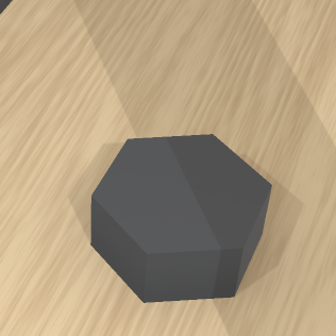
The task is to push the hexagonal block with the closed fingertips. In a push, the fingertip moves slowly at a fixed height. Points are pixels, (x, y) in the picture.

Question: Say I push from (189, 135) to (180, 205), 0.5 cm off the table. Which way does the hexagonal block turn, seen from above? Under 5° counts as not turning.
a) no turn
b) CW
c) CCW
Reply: a
